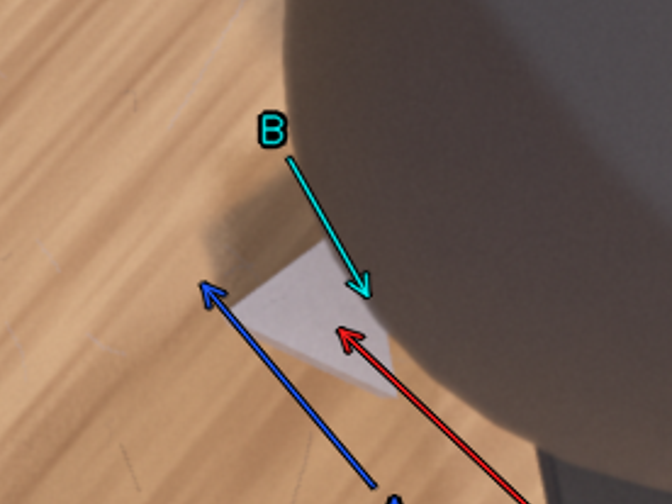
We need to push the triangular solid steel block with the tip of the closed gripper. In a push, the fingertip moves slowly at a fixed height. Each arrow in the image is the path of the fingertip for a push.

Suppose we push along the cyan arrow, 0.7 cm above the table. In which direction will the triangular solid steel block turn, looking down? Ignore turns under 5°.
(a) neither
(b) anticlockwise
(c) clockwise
c
